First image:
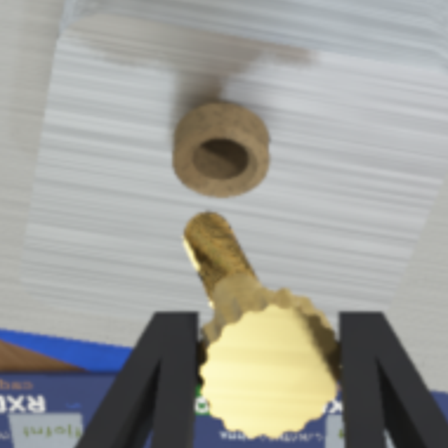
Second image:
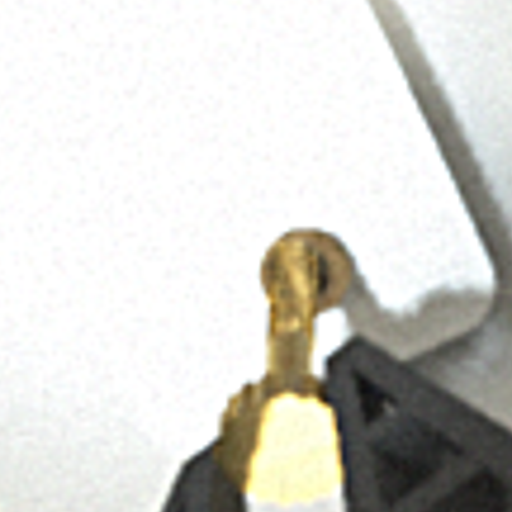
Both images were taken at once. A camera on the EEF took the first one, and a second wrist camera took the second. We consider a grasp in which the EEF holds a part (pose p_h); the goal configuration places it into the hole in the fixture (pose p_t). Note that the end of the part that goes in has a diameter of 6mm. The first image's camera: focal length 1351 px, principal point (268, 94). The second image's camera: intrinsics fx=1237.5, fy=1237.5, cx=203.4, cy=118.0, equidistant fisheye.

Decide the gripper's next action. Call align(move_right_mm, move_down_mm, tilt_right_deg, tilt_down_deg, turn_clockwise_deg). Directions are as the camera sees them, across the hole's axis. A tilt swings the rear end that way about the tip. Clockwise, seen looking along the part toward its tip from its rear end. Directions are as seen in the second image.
align(0.4, 3.1, -4, -26, 0)
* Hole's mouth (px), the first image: (220, 165)
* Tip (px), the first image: (206, 232)
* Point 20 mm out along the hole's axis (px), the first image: (216, 283)
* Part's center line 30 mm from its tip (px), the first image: (260, 345)
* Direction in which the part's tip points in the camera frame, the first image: [-0.23, -0.29, 0.93]
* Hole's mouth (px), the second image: (302, 274)
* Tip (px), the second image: (292, 259)
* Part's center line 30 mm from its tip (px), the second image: (287, 416)
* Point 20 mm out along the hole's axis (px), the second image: (288, 297)
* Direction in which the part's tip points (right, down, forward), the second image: [0.08, -0.44, 0.90]
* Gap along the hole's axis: 9 mm
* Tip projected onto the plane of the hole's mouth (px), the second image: (299, 251)
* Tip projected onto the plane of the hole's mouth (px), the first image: (208, 180)
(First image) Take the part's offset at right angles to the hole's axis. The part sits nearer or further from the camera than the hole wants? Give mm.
Further, 3 mm.
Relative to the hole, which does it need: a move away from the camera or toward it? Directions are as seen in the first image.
toward
